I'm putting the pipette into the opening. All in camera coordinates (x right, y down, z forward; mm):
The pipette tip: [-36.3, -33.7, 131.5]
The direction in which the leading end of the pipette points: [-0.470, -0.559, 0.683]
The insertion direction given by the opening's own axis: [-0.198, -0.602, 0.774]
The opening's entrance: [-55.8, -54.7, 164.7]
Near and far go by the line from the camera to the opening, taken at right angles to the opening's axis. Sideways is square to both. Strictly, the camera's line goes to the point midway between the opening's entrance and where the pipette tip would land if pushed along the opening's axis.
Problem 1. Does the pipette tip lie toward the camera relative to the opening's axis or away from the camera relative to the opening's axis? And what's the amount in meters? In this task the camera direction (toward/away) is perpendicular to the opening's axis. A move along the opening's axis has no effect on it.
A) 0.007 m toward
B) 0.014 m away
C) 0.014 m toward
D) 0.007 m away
A
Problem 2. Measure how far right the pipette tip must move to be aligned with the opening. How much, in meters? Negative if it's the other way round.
-0.010
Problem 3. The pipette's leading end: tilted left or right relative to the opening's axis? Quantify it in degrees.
left, 16.2 degrees
